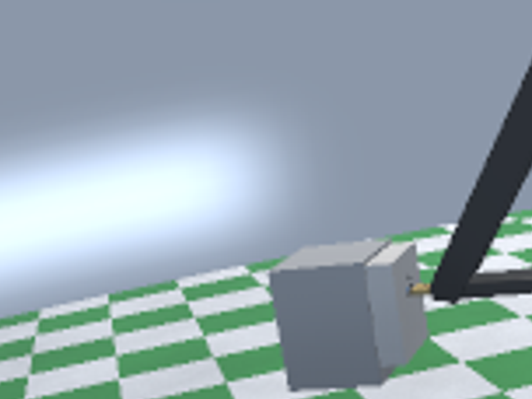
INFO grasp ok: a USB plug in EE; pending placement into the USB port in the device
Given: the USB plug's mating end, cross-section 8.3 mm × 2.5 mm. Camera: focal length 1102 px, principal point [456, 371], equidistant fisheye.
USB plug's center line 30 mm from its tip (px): [508, 282]
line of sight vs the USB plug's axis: 75°
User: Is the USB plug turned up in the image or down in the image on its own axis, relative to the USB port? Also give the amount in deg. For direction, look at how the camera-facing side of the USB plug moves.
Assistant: Unclear from this view: somewhere between 14° up and 47° down. A closer look or another angle would help.
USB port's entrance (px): [410, 290]
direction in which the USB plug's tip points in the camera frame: [-0.97, 0.06, 0.23]
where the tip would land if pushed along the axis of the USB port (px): [410, 290]
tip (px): [413, 290]
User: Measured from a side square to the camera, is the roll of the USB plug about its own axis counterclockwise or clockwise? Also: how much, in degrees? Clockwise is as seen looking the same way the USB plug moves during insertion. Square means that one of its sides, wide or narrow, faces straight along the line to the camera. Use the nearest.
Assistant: Hard to tell from this view: somewhere between 3° counterclockwise and 64° counterclockwise. I'd look again from closer, or from another side.
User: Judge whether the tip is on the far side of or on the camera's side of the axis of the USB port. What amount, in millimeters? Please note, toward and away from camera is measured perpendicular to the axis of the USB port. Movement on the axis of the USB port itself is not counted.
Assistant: Unclear from this view: probably between 2 mm to the camera's side and 15 mm to the far side. I'd look again from closer, or from another side.
